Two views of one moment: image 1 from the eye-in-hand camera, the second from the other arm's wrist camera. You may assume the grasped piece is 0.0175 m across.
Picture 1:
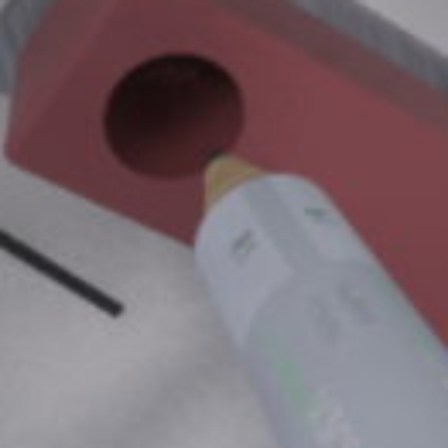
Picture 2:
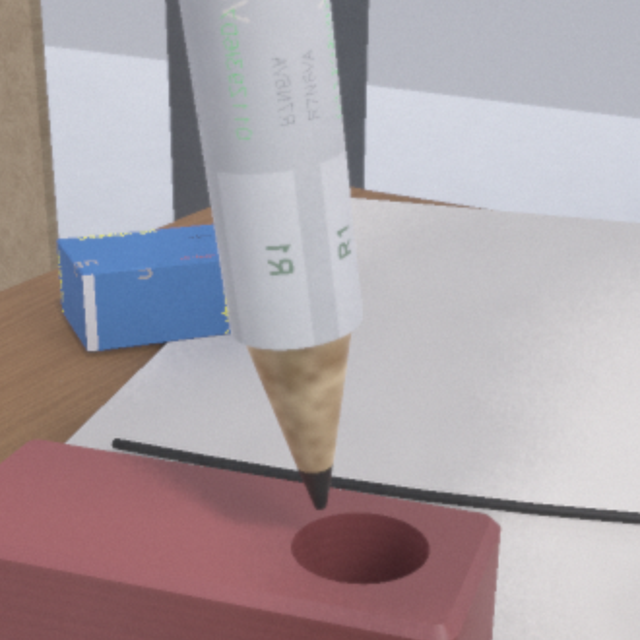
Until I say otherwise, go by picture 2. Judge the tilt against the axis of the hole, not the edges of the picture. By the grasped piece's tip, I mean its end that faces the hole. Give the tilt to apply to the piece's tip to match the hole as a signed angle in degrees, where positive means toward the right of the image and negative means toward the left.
-7°
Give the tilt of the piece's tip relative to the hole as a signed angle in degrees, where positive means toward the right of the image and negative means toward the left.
+7°
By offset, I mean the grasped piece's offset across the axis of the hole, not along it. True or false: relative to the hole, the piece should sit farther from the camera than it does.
False
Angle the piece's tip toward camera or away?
toward
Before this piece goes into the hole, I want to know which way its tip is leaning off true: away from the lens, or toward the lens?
Away from the lens
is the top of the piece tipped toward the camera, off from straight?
yes
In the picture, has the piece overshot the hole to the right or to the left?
It has overshot to the left.
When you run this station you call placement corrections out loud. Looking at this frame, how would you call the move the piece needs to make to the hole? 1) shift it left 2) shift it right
2
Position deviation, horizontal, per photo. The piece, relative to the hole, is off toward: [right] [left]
Left
